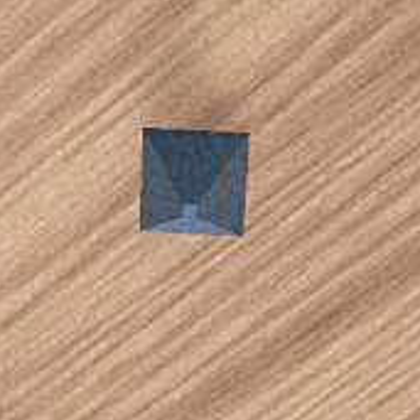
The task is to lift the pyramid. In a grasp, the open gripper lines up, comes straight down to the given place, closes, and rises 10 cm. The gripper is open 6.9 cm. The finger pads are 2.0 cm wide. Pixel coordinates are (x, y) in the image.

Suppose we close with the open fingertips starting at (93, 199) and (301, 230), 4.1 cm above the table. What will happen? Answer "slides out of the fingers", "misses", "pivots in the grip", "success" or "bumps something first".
success
